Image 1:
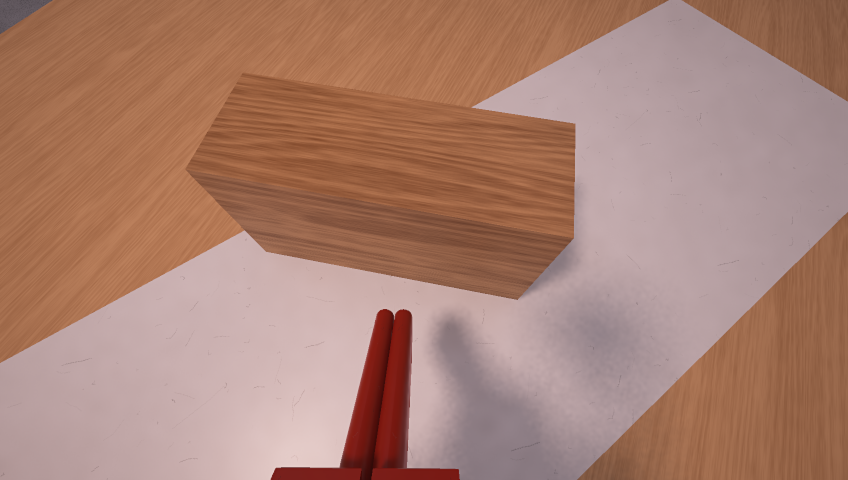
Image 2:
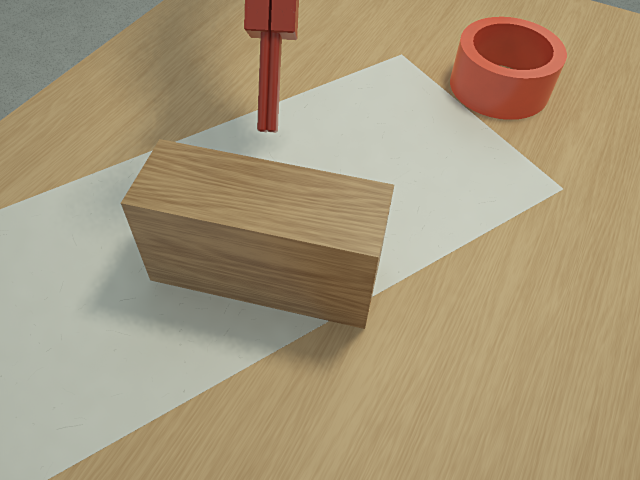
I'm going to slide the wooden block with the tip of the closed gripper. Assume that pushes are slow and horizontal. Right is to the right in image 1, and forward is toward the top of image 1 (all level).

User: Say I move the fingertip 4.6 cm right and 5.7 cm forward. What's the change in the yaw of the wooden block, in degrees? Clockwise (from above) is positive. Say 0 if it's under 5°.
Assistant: -16

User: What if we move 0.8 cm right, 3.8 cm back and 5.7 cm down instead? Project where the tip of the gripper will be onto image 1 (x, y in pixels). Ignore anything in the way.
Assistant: [414, 433]

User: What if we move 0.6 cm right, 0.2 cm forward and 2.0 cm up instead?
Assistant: [409, 316]

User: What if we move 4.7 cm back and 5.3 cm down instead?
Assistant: [398, 454]

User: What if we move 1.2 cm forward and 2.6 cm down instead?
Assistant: [399, 318]

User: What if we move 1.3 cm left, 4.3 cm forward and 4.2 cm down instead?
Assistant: [378, 269]

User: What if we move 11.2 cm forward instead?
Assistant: [402, 121]

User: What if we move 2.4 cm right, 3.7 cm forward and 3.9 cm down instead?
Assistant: [446, 278]
